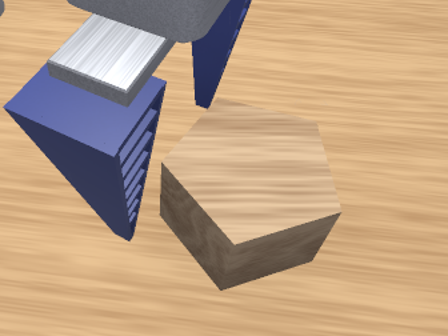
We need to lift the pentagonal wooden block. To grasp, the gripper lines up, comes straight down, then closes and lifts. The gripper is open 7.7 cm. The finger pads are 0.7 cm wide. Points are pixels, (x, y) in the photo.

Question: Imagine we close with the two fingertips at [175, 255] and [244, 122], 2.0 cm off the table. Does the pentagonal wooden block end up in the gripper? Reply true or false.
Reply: true
